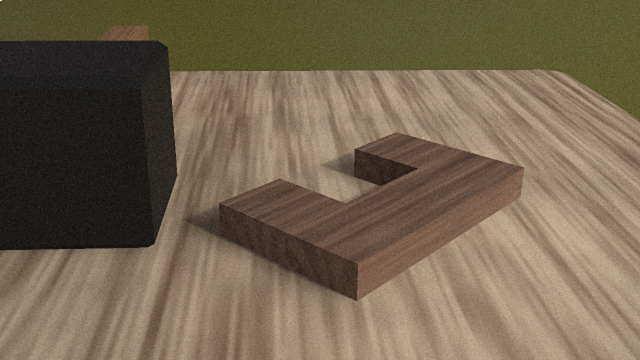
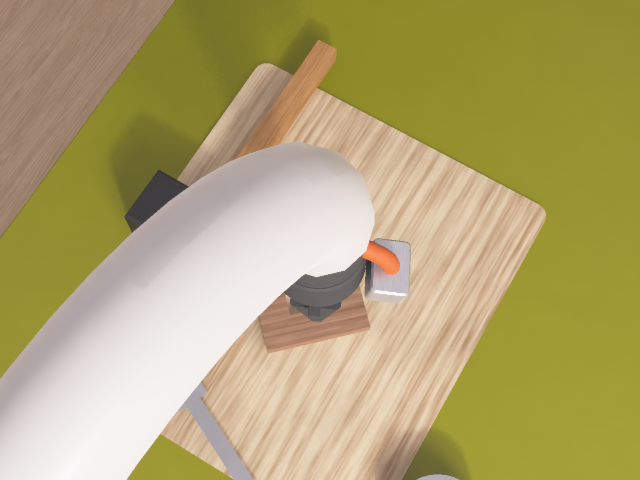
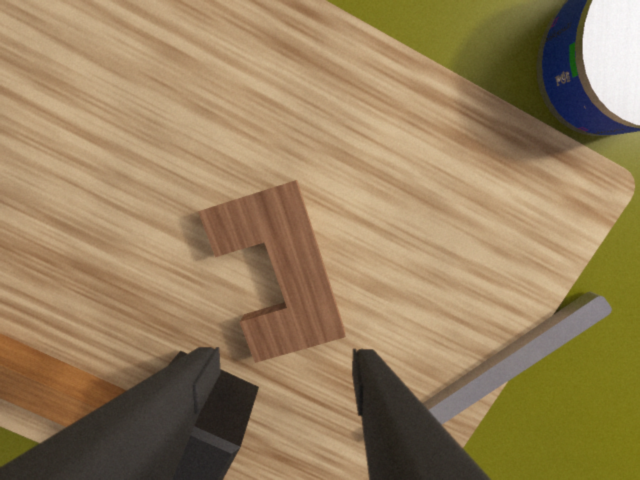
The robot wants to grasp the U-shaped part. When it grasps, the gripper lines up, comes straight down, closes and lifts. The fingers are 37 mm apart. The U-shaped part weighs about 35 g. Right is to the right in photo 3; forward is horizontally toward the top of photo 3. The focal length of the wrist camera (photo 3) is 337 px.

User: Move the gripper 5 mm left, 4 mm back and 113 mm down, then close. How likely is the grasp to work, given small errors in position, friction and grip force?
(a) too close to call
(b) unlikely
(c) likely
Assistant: c

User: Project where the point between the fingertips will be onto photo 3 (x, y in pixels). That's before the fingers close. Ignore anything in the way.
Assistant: [298, 268]

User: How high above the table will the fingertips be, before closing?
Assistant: 9 mm

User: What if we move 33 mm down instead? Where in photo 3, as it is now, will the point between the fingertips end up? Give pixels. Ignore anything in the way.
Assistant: [295, 313]

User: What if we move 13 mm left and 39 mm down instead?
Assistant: [263, 307]

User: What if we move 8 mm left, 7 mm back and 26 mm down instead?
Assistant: [272, 339]

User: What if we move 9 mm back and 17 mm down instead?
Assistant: [292, 358]
